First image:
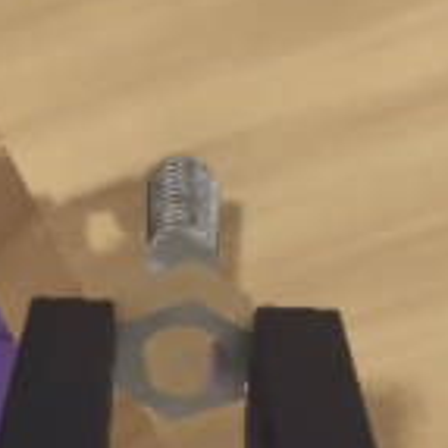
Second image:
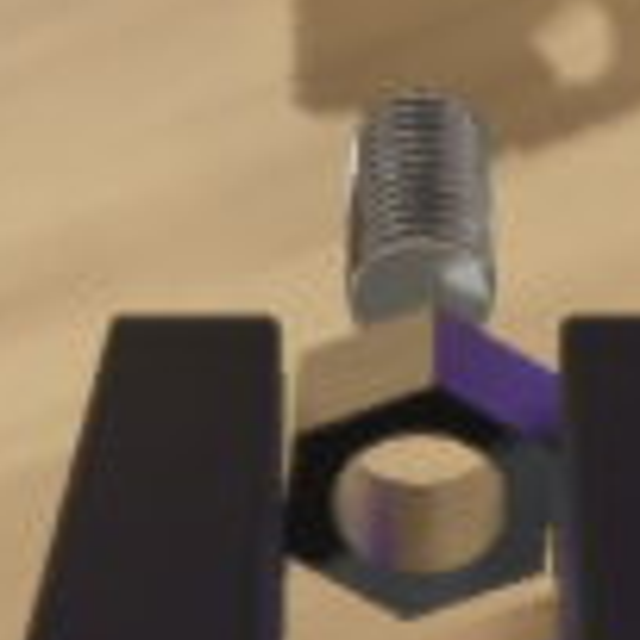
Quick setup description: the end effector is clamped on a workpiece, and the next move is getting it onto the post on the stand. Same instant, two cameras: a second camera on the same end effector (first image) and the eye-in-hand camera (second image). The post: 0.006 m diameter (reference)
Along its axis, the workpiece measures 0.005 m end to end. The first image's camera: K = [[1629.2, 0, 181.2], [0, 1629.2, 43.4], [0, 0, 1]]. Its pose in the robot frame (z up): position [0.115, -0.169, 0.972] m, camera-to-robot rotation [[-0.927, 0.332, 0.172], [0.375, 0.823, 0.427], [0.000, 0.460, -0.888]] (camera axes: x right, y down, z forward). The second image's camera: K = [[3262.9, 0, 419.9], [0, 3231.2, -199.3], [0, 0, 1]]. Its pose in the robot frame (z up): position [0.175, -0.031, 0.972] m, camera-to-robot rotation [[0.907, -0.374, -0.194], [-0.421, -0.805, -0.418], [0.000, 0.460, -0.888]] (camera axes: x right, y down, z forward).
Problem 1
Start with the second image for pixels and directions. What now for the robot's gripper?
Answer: It's lined up and straight, so guide it straight on.
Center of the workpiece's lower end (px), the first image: (182, 317)
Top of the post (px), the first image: (182, 260)
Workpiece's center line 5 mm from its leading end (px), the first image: (182, 360)
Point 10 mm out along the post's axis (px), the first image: (182, 339)
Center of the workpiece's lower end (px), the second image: (420, 417)
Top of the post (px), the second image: (420, 301)
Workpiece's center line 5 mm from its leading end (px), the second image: (420, 503)
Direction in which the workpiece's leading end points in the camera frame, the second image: [0.00, -0.46, 0.89]
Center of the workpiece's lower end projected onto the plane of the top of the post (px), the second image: (420, 301)
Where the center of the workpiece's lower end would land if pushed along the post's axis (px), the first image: (182, 260)
